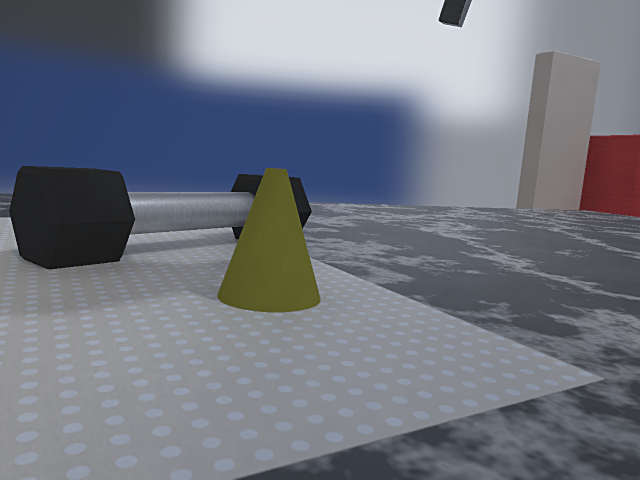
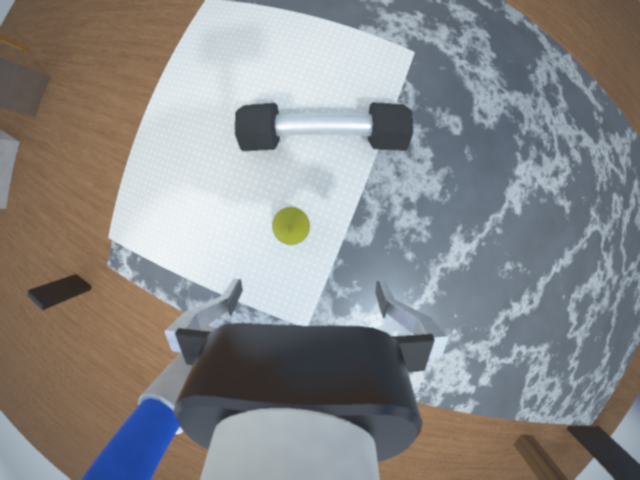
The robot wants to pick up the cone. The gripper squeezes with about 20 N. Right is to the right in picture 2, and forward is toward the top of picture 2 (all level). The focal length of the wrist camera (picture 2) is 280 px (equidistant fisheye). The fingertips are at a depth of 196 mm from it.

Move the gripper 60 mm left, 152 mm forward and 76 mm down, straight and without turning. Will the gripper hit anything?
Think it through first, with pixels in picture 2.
Path of the gripper's tip: [308, 286] to [252, 111]
Height above the table: 128 mm to 52 mm
Nothing is in the way.
Answer: No

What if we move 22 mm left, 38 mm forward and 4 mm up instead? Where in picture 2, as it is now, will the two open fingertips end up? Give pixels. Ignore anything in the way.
[209, 233] and [346, 233]

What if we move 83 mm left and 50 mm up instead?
[110, 297] and [240, 311]

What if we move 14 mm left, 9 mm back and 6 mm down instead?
[227, 293] and [354, 296]

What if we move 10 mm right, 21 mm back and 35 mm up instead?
[244, 332] and [399, 333]
